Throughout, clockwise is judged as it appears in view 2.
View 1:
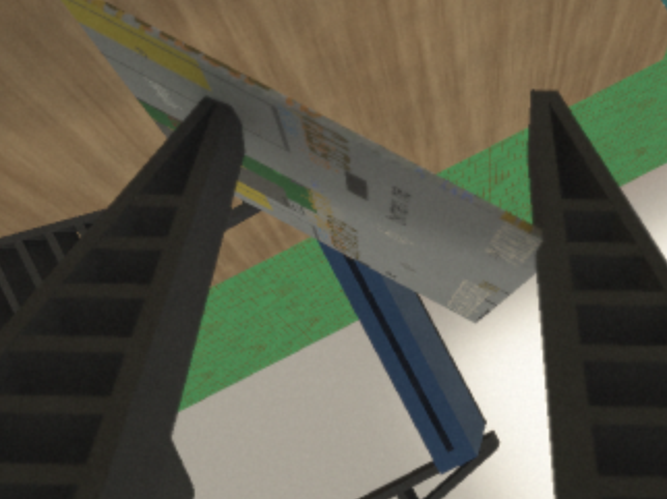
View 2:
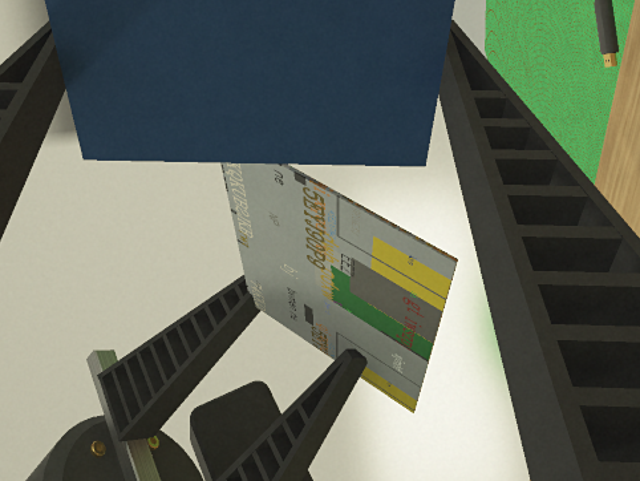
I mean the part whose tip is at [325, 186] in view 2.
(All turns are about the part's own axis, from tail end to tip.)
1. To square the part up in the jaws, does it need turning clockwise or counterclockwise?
clockwise
